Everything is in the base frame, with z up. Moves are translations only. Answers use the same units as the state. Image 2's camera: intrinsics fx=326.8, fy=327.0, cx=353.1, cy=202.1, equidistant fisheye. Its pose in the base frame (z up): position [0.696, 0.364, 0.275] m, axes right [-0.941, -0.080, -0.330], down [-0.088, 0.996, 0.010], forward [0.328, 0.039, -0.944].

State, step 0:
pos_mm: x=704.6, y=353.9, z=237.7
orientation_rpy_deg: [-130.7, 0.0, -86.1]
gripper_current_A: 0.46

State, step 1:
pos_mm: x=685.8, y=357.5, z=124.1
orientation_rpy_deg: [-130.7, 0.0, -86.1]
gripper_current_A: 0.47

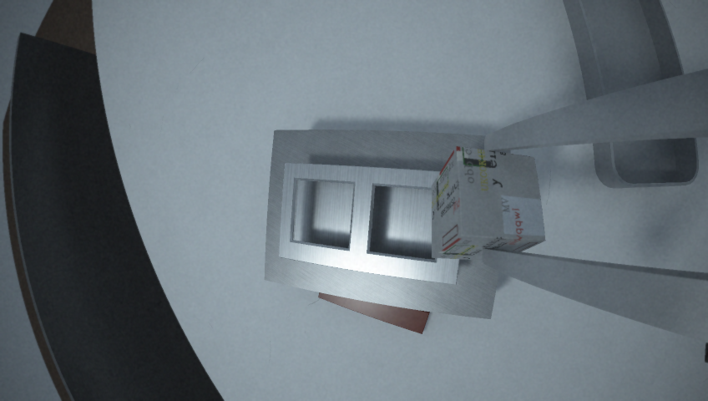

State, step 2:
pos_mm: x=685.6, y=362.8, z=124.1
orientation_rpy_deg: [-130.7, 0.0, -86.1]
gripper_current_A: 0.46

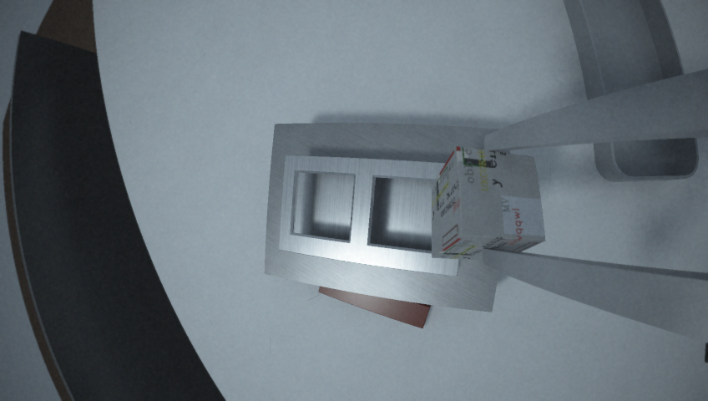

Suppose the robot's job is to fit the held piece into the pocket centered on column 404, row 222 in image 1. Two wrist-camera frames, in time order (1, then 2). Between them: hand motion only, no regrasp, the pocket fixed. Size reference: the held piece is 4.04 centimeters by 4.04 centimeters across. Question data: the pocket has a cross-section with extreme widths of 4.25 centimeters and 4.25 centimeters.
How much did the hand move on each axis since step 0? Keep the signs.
x=-19.0, y=8.9, z=-113.6
